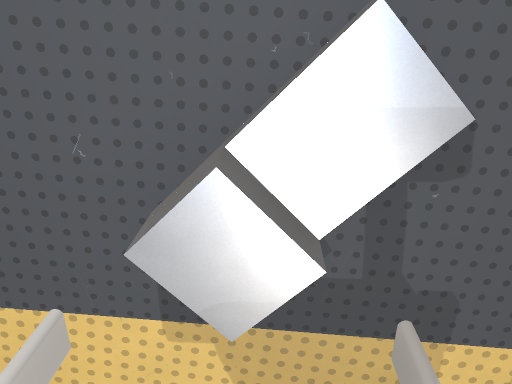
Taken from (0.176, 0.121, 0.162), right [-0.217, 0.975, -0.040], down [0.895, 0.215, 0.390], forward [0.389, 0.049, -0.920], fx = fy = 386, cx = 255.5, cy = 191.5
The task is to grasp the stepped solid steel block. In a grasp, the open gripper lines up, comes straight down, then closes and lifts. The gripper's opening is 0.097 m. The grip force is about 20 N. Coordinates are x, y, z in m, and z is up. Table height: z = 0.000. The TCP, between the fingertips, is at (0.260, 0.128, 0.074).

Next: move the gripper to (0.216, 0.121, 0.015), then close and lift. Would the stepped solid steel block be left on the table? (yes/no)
yes

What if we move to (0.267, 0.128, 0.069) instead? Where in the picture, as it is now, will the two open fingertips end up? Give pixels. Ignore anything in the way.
(75, 335) and (381, 346)

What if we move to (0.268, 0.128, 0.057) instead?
(90, 313) and (371, 322)

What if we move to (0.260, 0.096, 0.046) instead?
(17, 257) and (285, 265)
